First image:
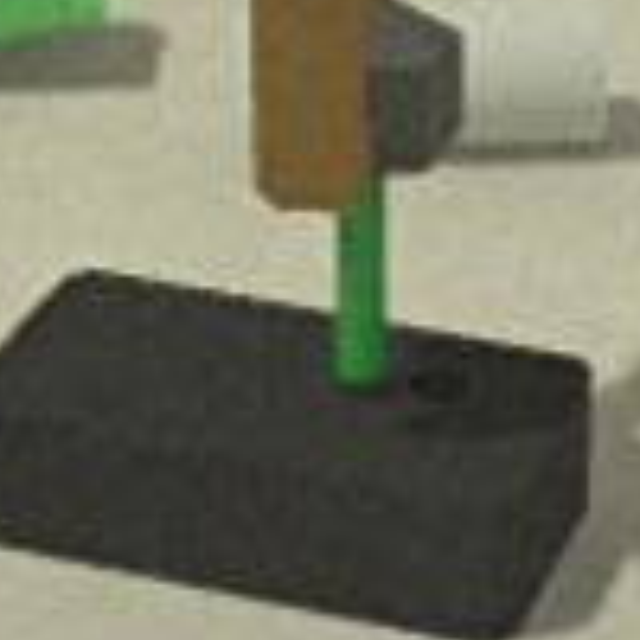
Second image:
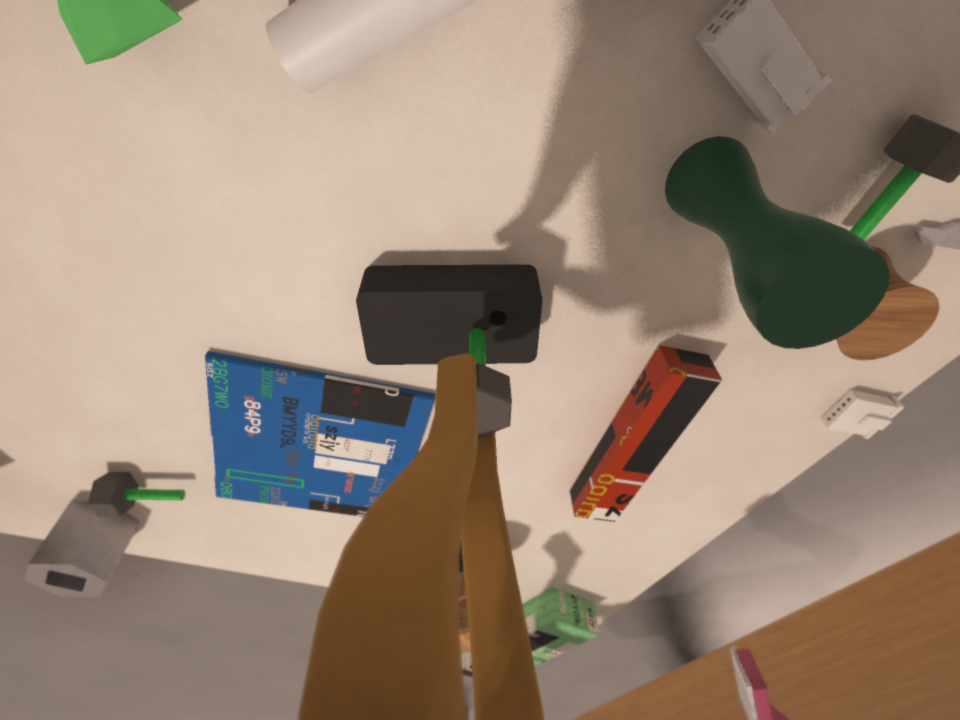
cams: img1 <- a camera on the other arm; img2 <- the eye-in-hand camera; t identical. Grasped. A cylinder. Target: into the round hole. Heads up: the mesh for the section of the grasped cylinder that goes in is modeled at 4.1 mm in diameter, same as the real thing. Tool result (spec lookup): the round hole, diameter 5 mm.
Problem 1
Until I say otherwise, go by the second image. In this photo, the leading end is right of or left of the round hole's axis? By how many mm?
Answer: left, 5.7 mm
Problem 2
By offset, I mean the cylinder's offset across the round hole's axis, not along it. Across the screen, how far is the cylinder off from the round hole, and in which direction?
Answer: 5.7 mm to the left
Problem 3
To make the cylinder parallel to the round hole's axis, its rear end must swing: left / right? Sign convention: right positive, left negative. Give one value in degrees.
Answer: 0
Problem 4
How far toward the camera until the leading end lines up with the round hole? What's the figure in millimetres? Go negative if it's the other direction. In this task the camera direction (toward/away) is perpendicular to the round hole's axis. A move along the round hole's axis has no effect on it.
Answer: 3.2
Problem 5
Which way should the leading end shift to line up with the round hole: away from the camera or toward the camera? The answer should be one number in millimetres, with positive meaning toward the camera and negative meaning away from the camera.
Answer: 3.2
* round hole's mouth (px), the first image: (438, 385)
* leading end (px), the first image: (360, 368)
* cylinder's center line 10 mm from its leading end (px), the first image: (360, 261)
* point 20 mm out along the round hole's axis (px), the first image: (440, 170)
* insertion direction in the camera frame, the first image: [-0.02, 0.88, 0.47]
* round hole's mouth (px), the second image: (497, 318)
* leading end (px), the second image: (477, 334)
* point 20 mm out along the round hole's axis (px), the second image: (501, 367)
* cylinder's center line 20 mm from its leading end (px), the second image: (478, 385)
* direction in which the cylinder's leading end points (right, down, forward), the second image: [-0.02, -0.65, 0.76]
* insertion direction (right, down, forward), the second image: [-0.02, -0.65, 0.76]
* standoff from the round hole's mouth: 2.4 mm
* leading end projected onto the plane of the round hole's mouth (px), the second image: (477, 328)
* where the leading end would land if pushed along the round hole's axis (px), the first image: (360, 393)
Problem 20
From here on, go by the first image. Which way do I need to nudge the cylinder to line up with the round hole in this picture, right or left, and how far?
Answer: Right, 6.4 mm
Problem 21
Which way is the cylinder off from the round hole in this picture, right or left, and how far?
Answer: Left, 6.4 mm
